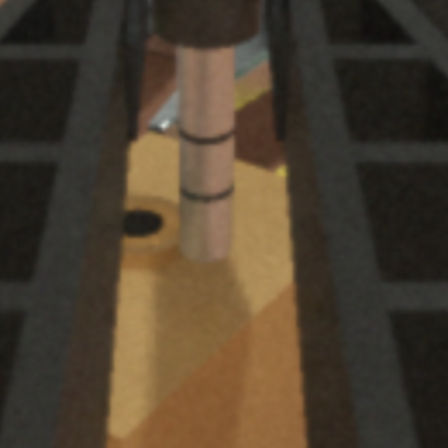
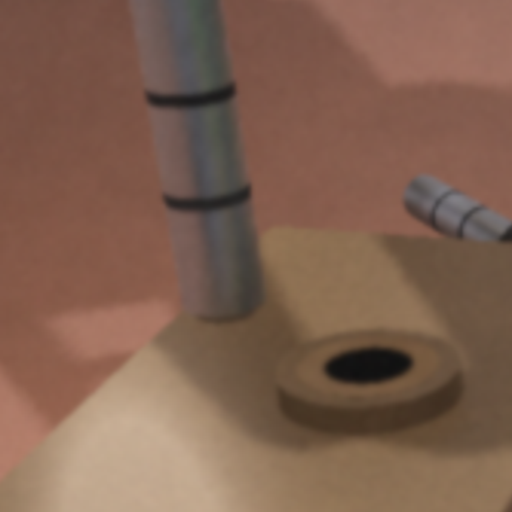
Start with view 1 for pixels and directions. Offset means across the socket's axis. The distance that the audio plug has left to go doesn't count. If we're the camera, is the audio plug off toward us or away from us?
toward us
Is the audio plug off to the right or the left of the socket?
It's off to the right.
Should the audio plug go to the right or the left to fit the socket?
It should go to the left.
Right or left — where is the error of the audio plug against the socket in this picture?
Right
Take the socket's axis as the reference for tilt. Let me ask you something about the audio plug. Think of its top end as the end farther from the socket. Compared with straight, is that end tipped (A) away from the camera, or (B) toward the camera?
B
